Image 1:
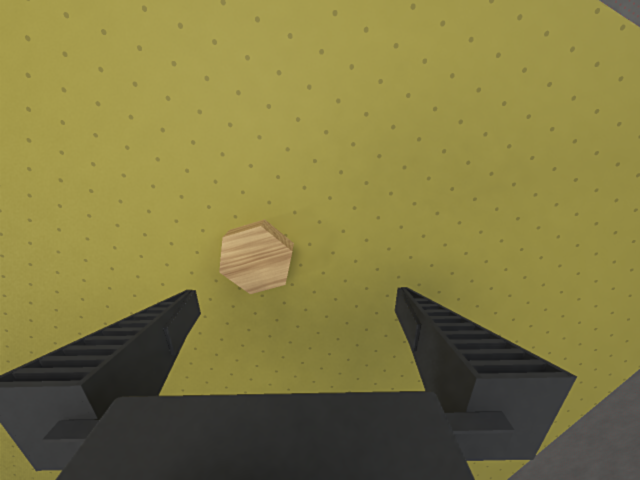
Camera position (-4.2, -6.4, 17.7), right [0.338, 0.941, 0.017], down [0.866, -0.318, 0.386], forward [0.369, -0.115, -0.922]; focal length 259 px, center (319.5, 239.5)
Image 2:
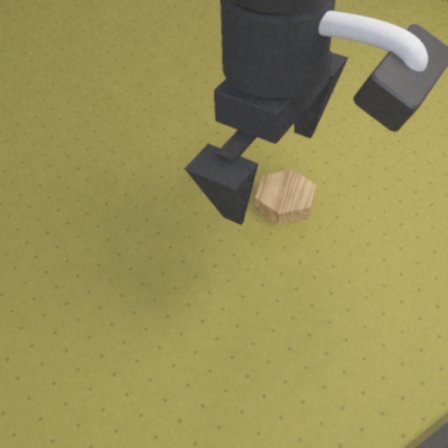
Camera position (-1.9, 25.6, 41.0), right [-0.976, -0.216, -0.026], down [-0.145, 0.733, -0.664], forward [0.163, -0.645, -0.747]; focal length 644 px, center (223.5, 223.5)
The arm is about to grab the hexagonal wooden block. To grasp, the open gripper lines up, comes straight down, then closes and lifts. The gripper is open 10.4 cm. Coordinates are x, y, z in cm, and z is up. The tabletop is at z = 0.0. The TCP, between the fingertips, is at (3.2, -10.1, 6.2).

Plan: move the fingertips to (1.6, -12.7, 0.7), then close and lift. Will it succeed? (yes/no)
yes

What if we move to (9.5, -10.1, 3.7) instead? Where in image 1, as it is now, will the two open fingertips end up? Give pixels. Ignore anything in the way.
(258, 348) and (405, 346)

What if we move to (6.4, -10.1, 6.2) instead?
(227, 345) and (408, 342)
